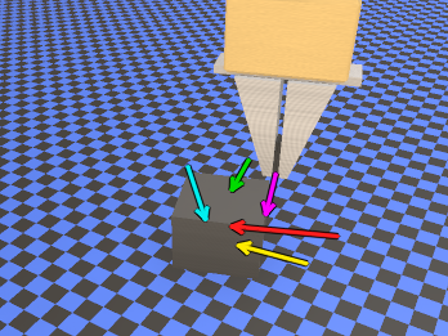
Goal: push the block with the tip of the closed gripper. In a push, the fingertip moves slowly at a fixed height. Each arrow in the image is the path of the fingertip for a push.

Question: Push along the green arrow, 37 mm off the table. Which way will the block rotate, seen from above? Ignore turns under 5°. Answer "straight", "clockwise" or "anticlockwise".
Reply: straight
